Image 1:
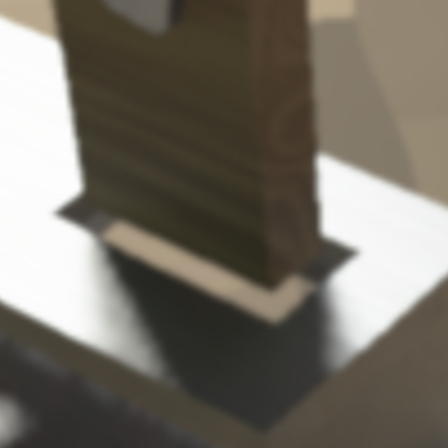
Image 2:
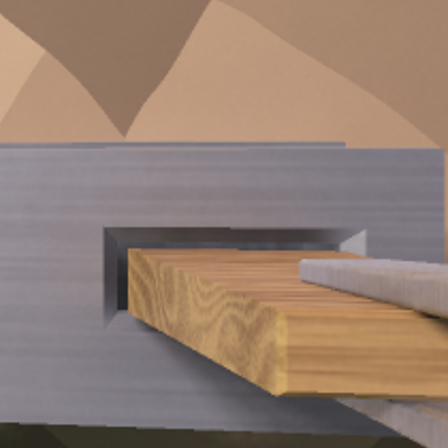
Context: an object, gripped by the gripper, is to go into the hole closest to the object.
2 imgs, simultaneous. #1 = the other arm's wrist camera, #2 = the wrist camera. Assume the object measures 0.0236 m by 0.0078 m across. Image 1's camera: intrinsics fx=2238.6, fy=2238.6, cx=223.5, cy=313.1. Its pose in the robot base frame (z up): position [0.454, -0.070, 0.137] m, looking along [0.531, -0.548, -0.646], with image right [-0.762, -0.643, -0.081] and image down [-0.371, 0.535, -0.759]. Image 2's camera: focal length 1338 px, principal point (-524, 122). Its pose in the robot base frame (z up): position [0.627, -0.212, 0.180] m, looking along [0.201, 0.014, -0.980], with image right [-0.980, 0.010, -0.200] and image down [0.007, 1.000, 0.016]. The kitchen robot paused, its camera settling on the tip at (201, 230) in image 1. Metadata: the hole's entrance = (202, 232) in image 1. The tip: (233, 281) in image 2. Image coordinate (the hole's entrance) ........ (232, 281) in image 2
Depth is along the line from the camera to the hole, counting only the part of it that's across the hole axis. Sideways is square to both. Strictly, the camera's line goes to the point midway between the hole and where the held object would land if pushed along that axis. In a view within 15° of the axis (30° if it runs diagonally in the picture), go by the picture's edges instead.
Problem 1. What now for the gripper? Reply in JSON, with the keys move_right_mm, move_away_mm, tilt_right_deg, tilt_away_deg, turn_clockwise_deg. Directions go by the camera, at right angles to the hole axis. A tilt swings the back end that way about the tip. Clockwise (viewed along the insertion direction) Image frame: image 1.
{"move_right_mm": 0.0, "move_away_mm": 0.0, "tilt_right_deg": 0, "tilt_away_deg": 0, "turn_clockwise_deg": 0}
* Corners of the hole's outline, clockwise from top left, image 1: (76, 211), (136, 165), (333, 254), (273, 305)
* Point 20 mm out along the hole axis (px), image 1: (182, 57)
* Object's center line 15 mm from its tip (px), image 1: (187, 101)
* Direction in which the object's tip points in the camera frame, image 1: [0.08, 0.75, 0.65]
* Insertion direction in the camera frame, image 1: [0.08, 0.76, 0.65]
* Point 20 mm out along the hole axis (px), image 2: (300, 306)
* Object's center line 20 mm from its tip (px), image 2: (301, 307)
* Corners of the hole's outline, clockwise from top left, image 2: (121, 243), (347, 245), (347, 320), (121, 315)
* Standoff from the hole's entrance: 0.2 mm
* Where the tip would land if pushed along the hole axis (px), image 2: (232, 281)
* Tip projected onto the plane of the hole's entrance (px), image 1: (201, 232)

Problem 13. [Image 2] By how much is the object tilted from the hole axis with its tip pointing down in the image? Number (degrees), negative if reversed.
-0.1
